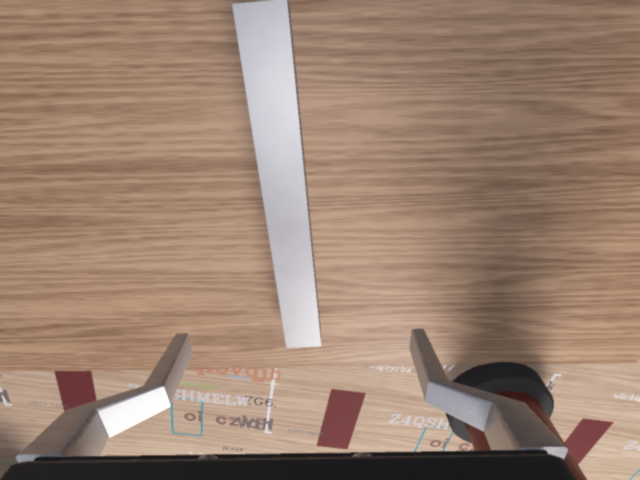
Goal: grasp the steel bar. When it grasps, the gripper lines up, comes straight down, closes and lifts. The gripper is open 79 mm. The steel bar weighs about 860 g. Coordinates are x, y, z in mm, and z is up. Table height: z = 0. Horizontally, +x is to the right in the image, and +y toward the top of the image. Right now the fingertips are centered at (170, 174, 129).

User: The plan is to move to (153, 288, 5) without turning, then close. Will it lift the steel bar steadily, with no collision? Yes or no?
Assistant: No

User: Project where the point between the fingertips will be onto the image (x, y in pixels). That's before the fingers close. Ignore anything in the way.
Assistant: (273, 2)

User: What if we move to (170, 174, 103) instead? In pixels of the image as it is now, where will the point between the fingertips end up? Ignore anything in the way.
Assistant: (303, 297)

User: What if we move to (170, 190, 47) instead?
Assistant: (307, 210)

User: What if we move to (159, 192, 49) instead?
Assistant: (285, 209)

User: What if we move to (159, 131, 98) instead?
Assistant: (282, 362)

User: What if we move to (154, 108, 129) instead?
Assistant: (267, 453)

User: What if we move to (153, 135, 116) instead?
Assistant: (265, 387)

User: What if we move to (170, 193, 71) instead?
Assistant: (305, 224)

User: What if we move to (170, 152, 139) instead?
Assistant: (299, 406)
